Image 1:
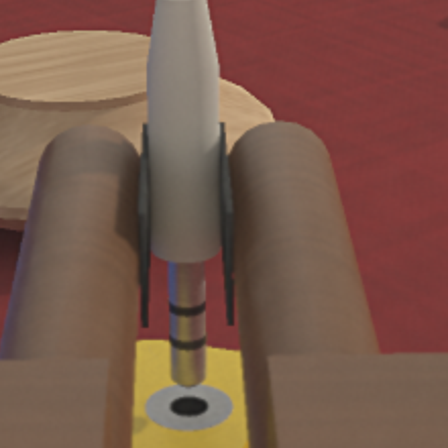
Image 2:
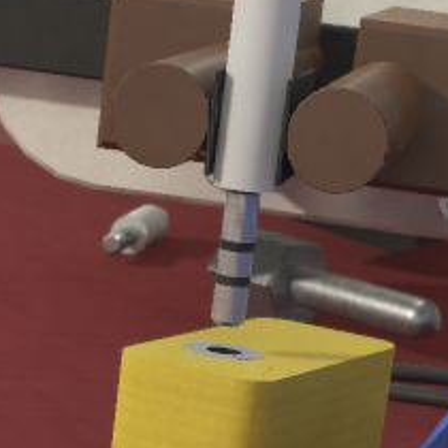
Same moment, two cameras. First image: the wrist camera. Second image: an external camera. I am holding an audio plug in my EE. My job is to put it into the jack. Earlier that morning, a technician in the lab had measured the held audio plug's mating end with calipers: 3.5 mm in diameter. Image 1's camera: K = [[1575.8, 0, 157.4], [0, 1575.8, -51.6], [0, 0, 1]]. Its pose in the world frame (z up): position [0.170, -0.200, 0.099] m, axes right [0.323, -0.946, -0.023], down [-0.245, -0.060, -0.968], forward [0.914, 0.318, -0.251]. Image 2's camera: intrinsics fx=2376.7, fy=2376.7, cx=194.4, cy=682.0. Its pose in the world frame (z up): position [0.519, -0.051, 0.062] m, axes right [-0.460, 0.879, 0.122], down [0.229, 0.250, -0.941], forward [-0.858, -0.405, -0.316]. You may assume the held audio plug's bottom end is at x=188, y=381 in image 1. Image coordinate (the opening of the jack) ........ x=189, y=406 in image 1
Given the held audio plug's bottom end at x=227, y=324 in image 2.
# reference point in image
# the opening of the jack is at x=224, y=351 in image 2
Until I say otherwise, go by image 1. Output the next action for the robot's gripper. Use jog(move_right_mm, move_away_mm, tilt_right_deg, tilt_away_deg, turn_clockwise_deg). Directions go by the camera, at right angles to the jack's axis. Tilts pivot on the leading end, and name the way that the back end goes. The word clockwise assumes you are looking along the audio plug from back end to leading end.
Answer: jog(0.0, 0.0, 0, 0, 0)
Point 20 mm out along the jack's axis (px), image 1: x=185, y=215
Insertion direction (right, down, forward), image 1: [0.02, 0.97, 0.25]
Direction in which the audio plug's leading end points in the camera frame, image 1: [0.02, 0.97, 0.25]
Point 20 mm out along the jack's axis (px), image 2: x=249, y=155
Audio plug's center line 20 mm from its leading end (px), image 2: x=252, y=127
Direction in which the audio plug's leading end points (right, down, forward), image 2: [-0.12, 0.94, 0.31]
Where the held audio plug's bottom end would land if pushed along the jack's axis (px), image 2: x=224, y=351
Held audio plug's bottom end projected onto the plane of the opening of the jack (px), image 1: x=189, y=406
